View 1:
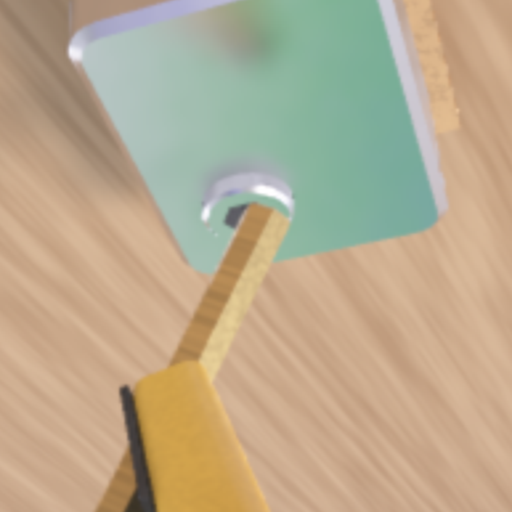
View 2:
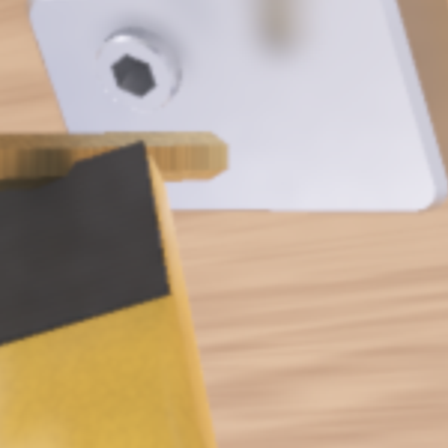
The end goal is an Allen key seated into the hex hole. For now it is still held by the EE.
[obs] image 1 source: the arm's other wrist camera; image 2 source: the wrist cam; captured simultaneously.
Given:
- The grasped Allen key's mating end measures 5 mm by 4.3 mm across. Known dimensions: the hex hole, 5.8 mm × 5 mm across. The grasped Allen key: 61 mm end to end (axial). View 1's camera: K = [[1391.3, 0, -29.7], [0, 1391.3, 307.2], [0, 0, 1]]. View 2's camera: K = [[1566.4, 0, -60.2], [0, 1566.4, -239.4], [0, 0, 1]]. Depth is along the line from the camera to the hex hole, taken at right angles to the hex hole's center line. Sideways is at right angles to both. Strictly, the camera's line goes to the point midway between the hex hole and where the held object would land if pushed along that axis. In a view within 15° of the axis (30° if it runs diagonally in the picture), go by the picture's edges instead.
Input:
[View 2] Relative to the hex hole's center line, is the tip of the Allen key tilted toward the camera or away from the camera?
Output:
Away
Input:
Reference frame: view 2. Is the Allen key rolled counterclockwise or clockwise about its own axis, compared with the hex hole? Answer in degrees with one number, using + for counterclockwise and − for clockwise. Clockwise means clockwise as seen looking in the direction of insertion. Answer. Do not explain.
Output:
-2
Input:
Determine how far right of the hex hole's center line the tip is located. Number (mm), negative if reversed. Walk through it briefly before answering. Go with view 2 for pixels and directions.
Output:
Tip at [212, 155], hex hole at [133, 76]
Gap along the axis ≈ 9.1 mm
Pushed straight in, it lands at [240, 109]
Its miss has a component of 107.0 px right
Scale that way ≈ 9.25 px/mm
Offset = 107.0 / 9.25 = 11.6 mm
So: +11.6
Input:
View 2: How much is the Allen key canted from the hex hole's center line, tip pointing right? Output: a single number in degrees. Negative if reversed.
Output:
+27
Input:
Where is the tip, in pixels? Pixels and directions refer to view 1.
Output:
[269, 213]
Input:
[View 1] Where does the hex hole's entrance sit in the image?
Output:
[248, 217]
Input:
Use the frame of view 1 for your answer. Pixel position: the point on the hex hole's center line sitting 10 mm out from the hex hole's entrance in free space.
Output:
[254, 292]
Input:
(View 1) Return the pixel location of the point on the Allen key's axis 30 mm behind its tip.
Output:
[134, 483]
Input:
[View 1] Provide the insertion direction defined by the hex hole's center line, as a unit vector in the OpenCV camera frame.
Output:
[0.05, -0.83, 0.55]
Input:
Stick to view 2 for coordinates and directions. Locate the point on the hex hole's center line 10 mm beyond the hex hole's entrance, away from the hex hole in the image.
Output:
[98, 123]
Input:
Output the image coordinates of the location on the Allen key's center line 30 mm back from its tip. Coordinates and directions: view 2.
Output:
[31, 160]
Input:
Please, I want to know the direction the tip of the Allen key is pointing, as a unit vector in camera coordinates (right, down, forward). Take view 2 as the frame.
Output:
[0.67, 0.16, 0.72]
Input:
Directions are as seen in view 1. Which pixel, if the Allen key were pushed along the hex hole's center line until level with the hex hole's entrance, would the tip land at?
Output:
[263, 143]
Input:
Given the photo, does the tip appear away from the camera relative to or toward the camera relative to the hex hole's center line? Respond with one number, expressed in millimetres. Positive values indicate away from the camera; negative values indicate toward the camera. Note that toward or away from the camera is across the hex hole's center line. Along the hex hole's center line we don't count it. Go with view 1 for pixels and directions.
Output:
-12.4
